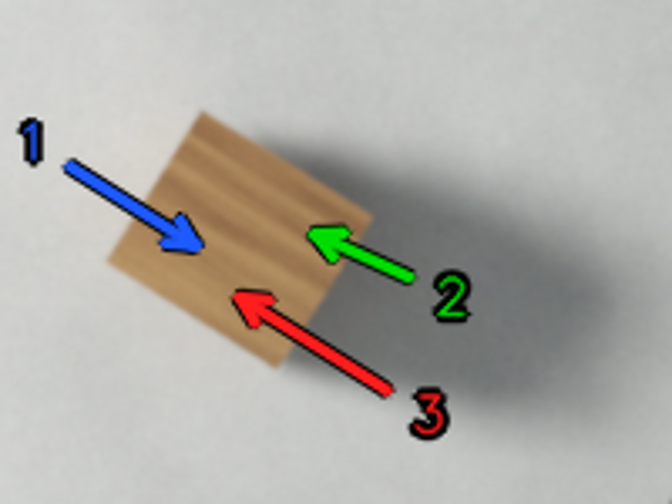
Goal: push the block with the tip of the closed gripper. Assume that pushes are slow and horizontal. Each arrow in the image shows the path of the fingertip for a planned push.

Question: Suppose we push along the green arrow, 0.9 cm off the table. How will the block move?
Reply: It slides, and turns counterclockwise by about 20° (seen from above).
